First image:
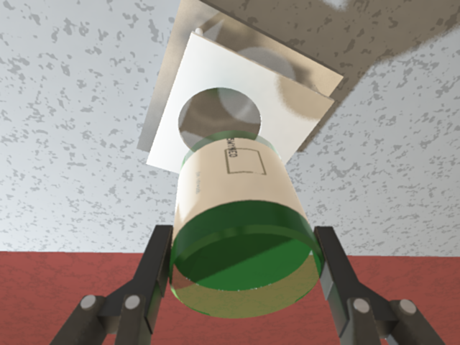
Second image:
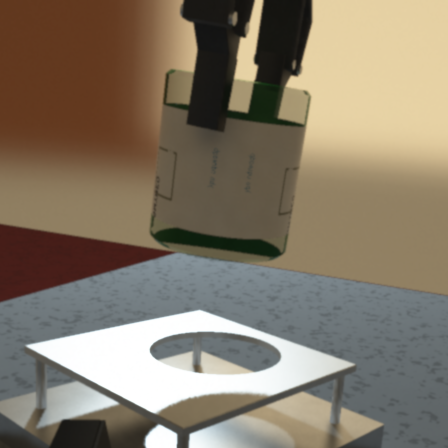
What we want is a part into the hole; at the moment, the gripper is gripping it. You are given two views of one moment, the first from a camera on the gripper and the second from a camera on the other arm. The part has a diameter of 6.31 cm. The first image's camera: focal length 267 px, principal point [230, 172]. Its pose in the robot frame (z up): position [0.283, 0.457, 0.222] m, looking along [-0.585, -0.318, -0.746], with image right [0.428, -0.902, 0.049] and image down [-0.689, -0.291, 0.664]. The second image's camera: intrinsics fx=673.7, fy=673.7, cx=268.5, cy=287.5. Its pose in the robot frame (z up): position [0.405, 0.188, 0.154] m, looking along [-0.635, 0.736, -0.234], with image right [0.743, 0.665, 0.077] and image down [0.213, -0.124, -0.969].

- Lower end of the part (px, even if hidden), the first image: [231, 174]
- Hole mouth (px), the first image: [220, 127]
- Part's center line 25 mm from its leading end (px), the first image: [235, 201]
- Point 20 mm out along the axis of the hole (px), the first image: [220, 142]
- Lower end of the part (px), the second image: [217, 243]
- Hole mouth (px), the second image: [215, 351]
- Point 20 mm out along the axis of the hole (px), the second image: [218, 311]
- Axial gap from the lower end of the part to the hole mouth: 54 mm
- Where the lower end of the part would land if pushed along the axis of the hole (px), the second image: [211, 354]
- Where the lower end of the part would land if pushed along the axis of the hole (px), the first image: [227, 127]
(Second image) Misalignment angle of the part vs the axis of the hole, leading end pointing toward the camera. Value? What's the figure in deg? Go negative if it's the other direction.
-3.9
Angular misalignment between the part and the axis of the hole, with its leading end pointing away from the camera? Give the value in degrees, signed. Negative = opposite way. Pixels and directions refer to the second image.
3.9
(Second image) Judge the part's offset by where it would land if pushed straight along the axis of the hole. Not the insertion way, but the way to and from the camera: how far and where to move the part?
6 mm farther from the camera
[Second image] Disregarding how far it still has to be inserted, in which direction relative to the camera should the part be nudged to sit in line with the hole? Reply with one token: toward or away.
away
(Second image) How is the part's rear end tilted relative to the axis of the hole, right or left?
Right
